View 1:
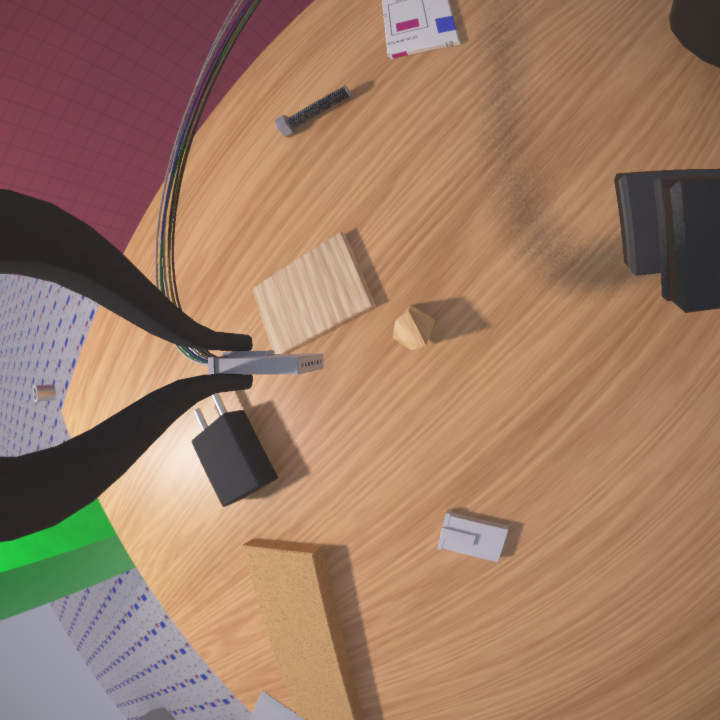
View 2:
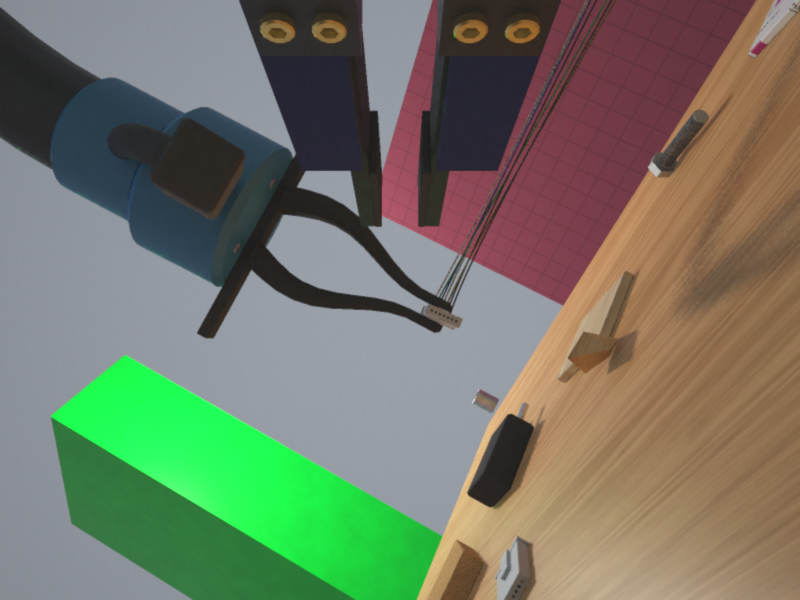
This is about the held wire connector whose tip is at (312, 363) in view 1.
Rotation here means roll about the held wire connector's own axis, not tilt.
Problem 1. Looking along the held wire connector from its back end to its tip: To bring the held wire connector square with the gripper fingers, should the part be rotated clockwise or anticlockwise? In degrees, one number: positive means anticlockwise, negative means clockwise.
4

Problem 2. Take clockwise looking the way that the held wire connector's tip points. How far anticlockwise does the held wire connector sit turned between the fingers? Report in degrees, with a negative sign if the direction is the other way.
-4
